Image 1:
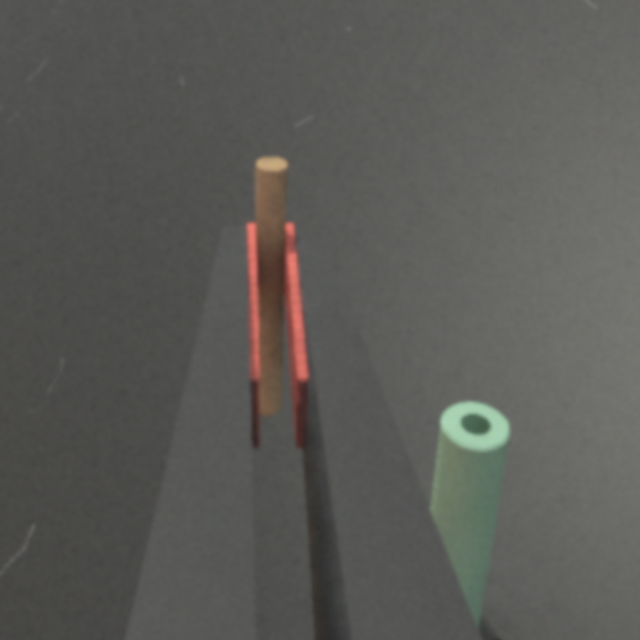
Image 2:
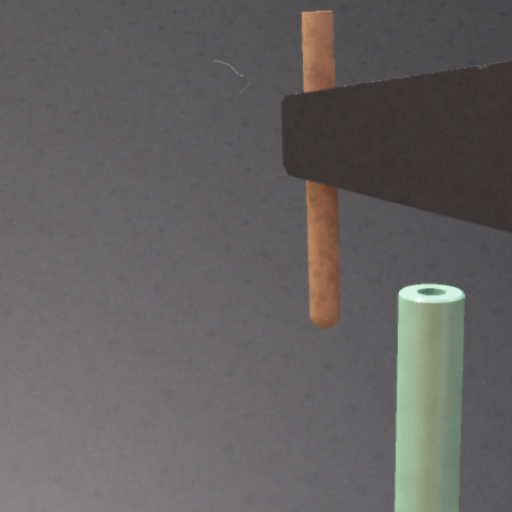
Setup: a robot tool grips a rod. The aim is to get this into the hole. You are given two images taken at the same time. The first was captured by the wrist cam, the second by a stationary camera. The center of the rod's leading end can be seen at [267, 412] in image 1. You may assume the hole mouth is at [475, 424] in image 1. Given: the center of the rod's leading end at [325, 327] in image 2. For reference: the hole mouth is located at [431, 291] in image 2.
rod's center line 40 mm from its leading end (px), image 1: [271, 198]
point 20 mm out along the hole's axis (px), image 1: [489, 326]
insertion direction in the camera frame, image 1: [0.00, 0.89, 0.46]
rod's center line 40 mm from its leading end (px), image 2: [318, 52]
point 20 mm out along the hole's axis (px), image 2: [434, 174]
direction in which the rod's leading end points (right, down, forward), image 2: [0.03, 0.98, 0.20]
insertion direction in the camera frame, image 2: [0.00, 0.98, 0.22]
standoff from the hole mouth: 2.1 mm
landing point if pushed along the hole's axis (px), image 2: [325, 341]
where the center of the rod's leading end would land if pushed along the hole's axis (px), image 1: [267, 422]
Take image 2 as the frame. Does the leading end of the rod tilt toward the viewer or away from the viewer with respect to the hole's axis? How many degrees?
toward, 1°
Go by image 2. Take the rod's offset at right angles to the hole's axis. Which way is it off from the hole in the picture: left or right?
Left
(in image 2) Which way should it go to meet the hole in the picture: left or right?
Right
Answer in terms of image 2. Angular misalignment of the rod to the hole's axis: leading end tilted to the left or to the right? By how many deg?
right, 2°
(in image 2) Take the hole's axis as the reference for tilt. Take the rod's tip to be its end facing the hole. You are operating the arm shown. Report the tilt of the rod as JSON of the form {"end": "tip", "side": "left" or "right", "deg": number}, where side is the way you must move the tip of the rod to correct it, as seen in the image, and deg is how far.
{"end": "tip", "side": "left", "deg": 2}
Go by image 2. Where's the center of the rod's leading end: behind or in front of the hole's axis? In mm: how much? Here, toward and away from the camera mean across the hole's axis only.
in front, 29.9 mm
